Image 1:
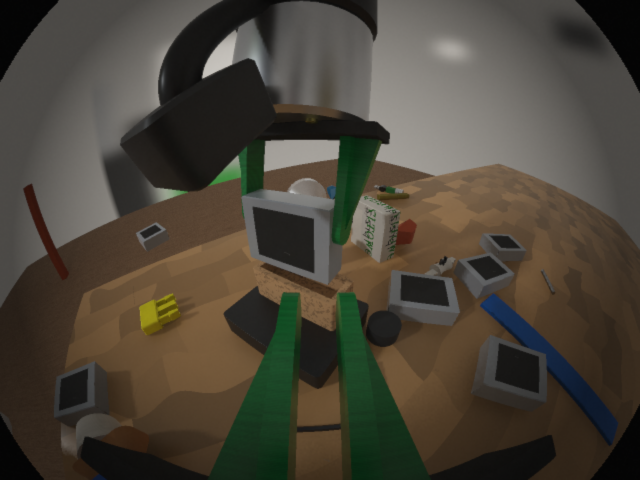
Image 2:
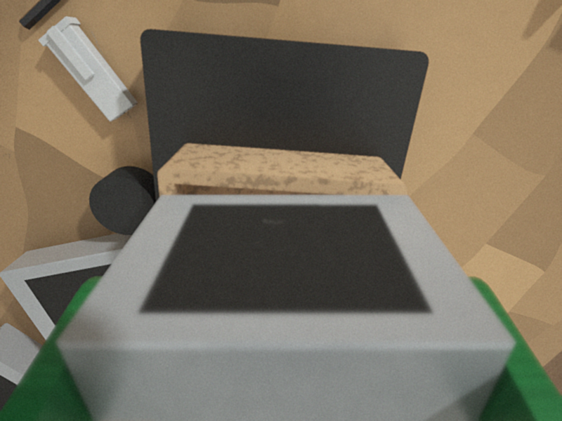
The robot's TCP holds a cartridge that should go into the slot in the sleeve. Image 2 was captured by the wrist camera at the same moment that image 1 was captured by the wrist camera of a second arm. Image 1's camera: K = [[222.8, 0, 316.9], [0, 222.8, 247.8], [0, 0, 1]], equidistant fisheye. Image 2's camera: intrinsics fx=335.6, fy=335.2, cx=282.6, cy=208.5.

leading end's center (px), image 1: [293, 263]
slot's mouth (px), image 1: [300, 273]
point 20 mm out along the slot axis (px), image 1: [297, 246]
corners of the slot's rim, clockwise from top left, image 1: [259, 266], [276, 254], [346, 281], [331, 298]
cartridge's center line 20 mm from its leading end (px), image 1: [291, 233]
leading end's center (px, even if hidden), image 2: [284, 224]
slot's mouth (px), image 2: [281, 220]
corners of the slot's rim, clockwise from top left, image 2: [174, 183], [390, 198], [377, 254], [178, 241]
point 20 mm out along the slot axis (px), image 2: [281, 264]
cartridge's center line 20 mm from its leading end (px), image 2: [284, 282]
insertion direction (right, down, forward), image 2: [0.00, -0.43, 0.90]
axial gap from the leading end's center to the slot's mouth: 11 mm
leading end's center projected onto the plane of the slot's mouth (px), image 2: [284, 204]
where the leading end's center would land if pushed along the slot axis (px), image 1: [295, 277]
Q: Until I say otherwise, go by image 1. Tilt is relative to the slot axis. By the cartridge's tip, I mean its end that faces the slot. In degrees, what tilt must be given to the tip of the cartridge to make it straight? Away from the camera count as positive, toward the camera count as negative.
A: +2°
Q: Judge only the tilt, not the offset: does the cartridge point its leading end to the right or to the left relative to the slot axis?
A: left
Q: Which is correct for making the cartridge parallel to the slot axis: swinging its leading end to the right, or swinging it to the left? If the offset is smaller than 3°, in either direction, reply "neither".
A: neither
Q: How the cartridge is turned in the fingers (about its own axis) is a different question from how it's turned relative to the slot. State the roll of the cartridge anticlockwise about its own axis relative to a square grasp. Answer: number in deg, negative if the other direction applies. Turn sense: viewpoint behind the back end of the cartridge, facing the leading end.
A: 0
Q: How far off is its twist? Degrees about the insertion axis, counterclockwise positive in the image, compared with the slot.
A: +4
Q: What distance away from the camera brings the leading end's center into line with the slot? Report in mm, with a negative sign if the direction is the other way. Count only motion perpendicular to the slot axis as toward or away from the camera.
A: 3
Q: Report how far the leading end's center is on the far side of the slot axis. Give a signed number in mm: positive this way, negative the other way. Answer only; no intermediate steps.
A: -3
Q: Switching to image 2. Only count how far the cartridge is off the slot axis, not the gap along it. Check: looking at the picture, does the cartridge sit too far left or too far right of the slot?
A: Too far right
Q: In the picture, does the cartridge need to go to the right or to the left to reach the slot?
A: It needs to go to the left.
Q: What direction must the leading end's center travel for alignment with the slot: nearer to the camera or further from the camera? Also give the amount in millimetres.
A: further, 5 mm
